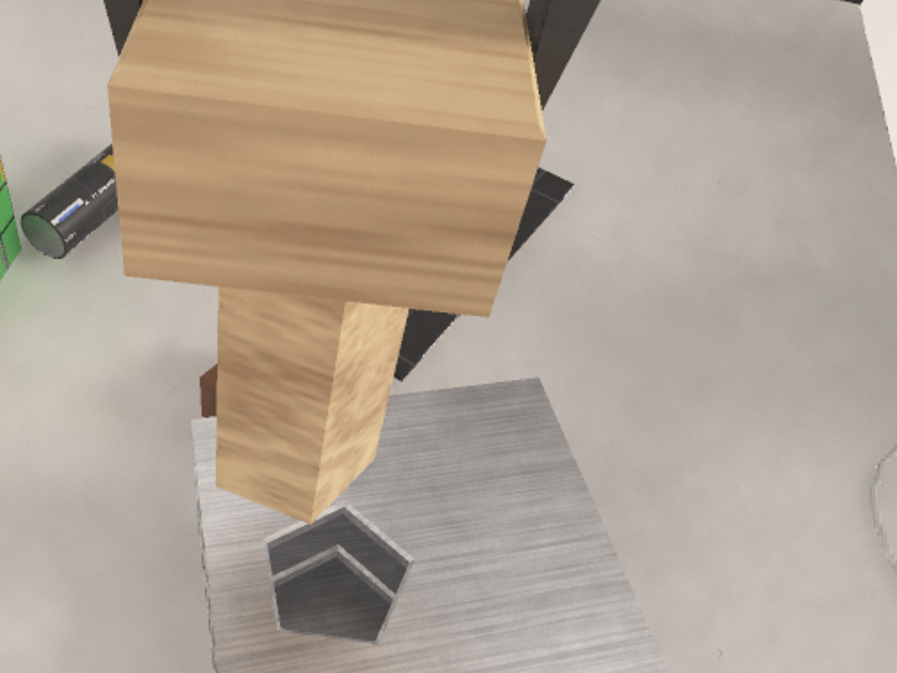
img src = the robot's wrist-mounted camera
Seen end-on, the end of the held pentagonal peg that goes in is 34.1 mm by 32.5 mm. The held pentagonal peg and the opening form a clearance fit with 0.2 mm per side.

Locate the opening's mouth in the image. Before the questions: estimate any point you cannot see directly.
(336, 572)
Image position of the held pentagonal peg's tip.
(291, 450)
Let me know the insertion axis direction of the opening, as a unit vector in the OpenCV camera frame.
[-0.10, 0.70, 0.71]
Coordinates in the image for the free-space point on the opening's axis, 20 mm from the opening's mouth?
(342, 529)
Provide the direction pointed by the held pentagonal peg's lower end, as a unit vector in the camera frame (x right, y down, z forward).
[-0.12, 0.70, 0.71]
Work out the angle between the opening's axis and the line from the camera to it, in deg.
27°
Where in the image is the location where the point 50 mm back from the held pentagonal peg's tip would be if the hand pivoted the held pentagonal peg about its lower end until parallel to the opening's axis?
(302, 288)
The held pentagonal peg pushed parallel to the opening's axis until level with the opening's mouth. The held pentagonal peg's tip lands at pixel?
(285, 534)
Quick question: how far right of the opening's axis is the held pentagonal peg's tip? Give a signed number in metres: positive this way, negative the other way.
-0.0130
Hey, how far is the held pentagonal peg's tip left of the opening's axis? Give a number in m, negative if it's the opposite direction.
0.0130
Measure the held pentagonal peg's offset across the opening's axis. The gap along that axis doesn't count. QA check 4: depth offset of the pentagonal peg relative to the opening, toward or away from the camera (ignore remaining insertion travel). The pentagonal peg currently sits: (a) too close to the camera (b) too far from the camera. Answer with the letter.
b
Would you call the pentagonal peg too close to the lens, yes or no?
No
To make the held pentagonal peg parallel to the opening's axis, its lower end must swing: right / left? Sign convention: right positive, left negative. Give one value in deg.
1
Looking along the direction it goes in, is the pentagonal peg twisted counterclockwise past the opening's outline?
No.
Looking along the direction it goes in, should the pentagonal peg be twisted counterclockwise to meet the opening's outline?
Yes.
